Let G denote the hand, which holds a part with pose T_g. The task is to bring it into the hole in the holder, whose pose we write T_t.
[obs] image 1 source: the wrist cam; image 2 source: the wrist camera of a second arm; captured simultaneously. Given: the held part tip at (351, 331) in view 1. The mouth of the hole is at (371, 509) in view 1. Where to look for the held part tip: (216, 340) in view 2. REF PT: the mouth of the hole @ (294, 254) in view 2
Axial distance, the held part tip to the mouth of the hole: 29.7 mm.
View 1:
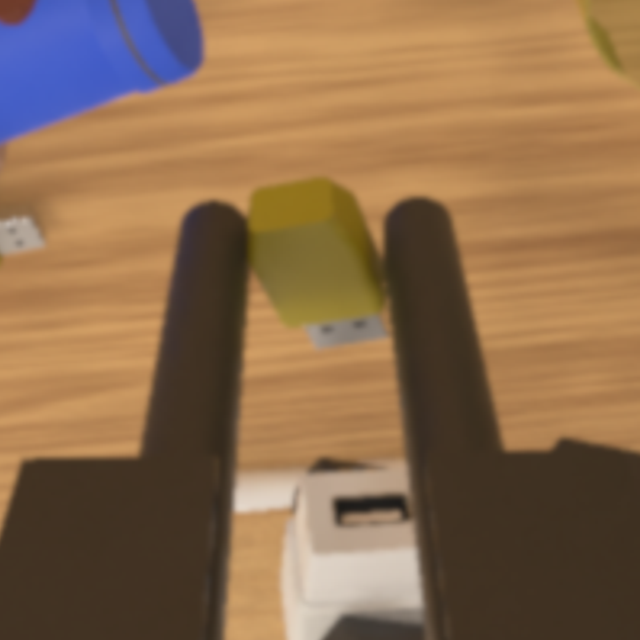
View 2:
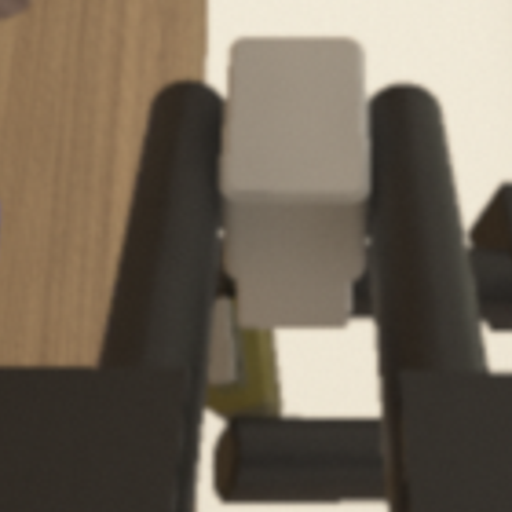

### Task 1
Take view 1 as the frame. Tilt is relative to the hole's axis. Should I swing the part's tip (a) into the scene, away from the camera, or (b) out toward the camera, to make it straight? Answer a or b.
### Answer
b
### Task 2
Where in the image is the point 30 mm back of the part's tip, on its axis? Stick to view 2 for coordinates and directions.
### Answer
(248, 370)
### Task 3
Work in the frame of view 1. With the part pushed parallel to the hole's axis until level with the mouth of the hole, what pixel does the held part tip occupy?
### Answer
(336, 446)
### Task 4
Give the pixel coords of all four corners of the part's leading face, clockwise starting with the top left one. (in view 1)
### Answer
(314, 324), (387, 312), (389, 338), (315, 350)
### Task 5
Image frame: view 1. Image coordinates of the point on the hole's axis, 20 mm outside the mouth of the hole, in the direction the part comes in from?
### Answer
(383, 433)
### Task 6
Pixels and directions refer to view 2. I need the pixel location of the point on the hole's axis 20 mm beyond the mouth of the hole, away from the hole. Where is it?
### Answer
(293, 332)
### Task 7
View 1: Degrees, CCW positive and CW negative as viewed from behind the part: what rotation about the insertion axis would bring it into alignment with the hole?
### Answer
7°
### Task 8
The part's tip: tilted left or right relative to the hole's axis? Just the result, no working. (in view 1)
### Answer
right
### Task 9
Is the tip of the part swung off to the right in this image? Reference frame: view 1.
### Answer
Yes.
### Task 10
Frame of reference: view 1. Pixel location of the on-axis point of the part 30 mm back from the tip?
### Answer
(302, 228)
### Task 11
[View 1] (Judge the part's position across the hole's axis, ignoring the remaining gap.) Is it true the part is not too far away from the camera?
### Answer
No
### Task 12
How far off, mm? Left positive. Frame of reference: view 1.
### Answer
7 mm
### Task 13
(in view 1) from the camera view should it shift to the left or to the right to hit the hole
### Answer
to the right
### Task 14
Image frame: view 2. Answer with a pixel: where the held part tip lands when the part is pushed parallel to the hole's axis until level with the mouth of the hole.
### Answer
(210, 227)
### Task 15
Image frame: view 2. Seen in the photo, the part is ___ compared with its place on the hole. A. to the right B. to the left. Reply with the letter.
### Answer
B
